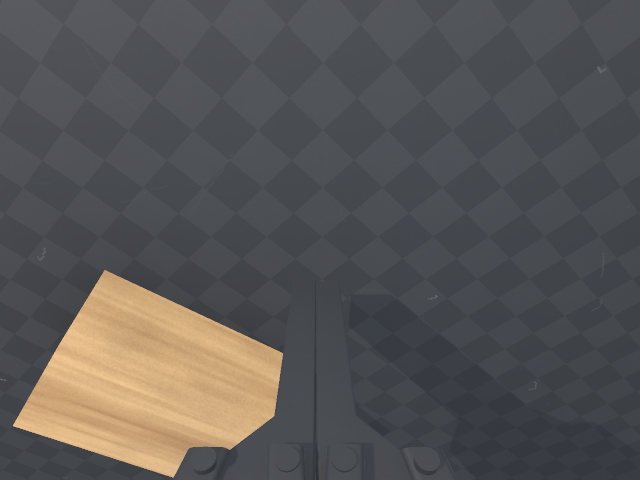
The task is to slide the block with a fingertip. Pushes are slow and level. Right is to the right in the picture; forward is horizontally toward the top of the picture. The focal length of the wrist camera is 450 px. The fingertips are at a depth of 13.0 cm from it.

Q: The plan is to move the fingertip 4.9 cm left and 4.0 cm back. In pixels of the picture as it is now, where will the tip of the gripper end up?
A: (174, 388)

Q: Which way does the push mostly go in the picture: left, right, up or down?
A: left

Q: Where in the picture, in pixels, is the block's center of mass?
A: (171, 390)

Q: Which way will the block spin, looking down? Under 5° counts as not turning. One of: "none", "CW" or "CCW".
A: none

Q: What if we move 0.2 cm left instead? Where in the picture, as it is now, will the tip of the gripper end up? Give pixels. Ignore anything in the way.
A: (308, 300)

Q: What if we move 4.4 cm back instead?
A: (316, 394)
